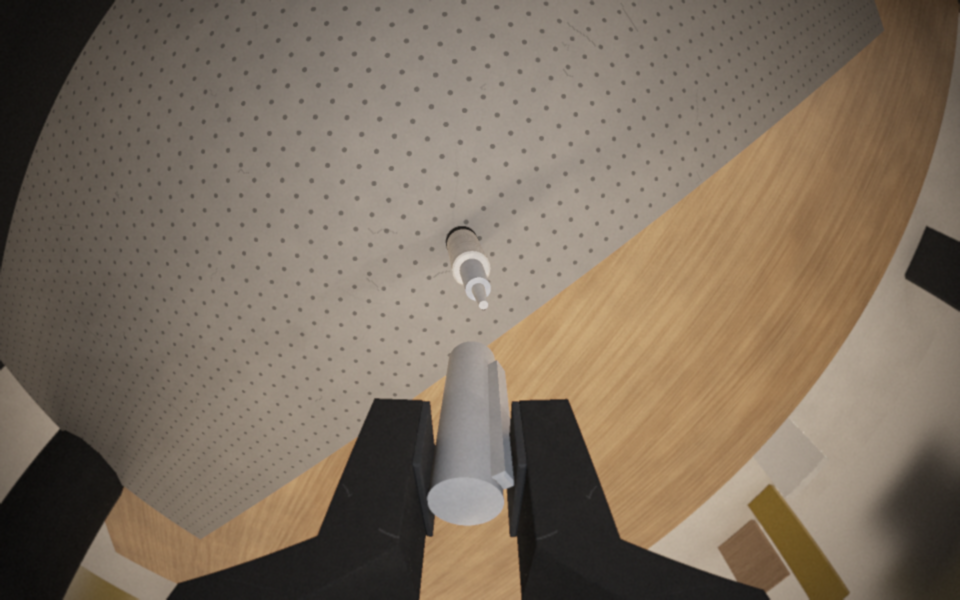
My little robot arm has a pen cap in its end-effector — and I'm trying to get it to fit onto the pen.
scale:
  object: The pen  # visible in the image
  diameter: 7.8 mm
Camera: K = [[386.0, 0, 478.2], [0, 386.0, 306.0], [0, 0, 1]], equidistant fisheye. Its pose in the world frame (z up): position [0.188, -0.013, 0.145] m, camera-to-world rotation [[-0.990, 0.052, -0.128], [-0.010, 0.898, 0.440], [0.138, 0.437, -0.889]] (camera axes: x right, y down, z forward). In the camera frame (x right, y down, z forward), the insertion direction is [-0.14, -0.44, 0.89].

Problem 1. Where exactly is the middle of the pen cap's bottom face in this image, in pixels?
(471, 361)
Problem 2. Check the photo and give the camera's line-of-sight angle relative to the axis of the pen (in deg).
27°
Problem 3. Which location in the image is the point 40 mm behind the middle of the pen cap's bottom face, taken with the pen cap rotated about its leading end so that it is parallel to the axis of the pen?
(499, 483)
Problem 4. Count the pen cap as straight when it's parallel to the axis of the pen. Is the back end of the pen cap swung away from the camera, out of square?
No
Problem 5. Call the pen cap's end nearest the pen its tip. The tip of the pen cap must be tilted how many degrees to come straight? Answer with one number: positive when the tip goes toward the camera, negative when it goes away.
+7°
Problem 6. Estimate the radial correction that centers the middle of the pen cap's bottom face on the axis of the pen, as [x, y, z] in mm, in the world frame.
[-3.5, -14.3, 0.0]
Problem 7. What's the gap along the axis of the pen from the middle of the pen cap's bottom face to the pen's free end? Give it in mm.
4 mm
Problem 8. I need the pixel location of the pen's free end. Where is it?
(483, 305)
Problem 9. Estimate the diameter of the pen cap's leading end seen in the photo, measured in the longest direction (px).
46 px
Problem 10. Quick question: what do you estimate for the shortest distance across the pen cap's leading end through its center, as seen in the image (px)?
40 px
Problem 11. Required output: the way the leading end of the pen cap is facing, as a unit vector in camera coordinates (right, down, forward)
[0.01, -0.35, 0.94]
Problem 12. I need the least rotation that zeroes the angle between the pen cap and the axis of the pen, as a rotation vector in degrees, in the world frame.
[-6, -8, 0]
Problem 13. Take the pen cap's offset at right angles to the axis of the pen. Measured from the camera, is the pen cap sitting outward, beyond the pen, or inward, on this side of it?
Outward
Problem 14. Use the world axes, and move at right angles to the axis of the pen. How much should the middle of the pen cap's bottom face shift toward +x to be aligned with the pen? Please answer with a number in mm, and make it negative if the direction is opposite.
-4
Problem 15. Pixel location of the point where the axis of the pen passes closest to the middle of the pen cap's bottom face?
(486, 312)
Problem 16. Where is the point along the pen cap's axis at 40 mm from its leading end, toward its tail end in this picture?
(466, 470)
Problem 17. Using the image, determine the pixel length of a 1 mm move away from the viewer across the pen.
3.5
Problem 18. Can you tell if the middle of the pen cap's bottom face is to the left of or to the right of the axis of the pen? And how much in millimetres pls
Left, 7 mm
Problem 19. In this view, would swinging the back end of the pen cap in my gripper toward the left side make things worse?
Yes
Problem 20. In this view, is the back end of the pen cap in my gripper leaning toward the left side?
Yes
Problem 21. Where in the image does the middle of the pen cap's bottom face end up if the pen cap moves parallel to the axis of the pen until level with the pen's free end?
(469, 353)
